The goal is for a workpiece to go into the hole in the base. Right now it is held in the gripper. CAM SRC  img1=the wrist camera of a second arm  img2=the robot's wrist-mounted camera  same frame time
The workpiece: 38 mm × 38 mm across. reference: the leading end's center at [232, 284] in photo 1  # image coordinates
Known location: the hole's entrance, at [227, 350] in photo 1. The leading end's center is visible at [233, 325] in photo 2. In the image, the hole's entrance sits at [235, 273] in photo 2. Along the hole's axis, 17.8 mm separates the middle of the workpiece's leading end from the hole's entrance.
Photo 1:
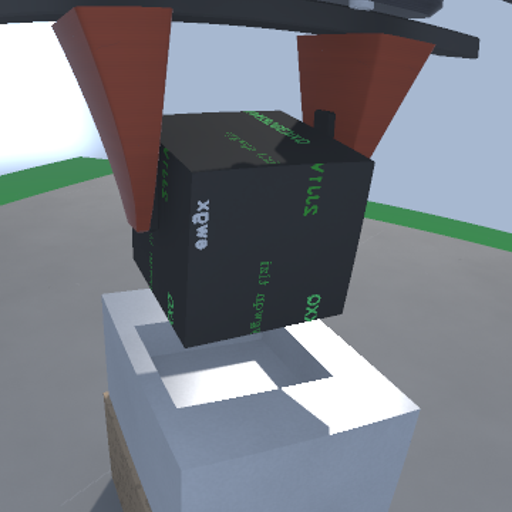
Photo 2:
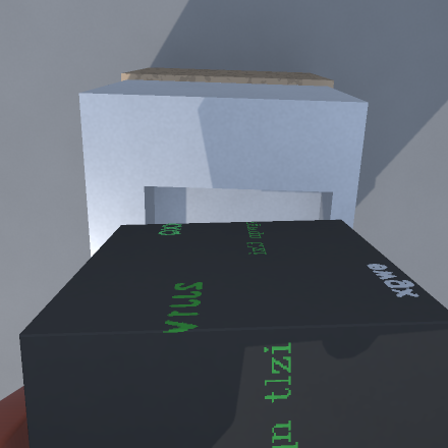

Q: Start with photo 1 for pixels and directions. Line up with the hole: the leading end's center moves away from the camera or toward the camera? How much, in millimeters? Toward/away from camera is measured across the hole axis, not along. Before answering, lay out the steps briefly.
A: Photo 1: leading end at [232, 284], hole at [227, 350]
Photo 2: leading end at [233, 325], hole at [235, 273]
Let g be the gap along the axis, d the offset away from photo 1's camera, and s the offset to the right in photo 1
s ≈ 0.2 mm
In photo 1 it looks 15.5 mm out along the axis: 0.86 g + 0.5 d = 15.5
In photo 2 it looks 9.1 mm out along the axis: 0.5 g + 0.78 d - 0.37 s = 9.1
Solving: g = 17.8 mm, d = 0.3 mm
Answer: toward, 0.3 mm

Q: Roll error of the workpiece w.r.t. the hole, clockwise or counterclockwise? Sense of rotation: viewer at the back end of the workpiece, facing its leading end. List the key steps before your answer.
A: Across its leading end, its midline runs from [155, 298] to [300, 272]
Matched to the hole, that would run from [154, 296] to [302, 274]
So it's rolled about 3° counterclockwise
Answer: counterclockwise

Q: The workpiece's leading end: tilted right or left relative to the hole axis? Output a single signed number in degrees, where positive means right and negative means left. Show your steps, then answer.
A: Leading end at [232, 284]
30 mm back along its center line: [243, 164]
If it were straight, that would be at [238, 158]
The difference has a component of 4.9 px right
At about 4.67 px/mm, that's 4.9 / 4.67 = 1.0 mm
Its back end leans asin(1.0 / 30) = 2° that way, so its leading end points left
Answer: -2

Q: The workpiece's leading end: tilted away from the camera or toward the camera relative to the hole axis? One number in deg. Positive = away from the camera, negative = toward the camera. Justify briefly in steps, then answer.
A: If it were straight, the workpiece would be seen about 67° from end-on
It's seen about 58° from end-on
Its back end leans 67 - 58 = 9° toward the camera, so its leading end points away from the camera
Answer: +9

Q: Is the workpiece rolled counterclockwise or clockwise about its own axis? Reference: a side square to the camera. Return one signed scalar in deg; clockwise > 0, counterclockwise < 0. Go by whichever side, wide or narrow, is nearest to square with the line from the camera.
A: -27
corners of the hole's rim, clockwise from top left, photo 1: [134, 326], [264, 308], [334, 376], [176, 408]
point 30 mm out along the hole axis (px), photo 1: [233, 236]
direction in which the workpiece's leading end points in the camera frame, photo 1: [-0.07, 0.81, 0.58]
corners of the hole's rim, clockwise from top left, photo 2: [144, 186], [333, 192], [316, 350], [149, 345]
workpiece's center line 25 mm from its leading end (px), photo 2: [240, 429]
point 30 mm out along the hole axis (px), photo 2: [235, 375]
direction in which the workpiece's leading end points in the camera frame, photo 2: [-0.03, -0.13, 0.99]
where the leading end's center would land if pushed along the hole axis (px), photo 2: [234, 274]
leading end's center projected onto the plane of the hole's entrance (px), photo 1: [228, 349]
